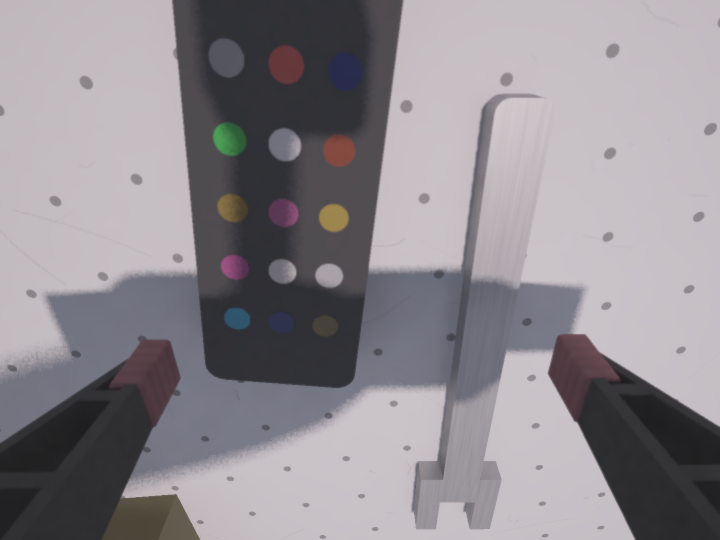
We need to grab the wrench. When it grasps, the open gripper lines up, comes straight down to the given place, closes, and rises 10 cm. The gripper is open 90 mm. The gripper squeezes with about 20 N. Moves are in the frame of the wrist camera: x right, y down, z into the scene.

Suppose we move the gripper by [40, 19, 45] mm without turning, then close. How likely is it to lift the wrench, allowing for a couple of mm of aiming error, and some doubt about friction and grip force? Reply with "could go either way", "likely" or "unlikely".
likely

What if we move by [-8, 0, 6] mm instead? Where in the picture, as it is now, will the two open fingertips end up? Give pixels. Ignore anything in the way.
[155, 354] and [507, 349]
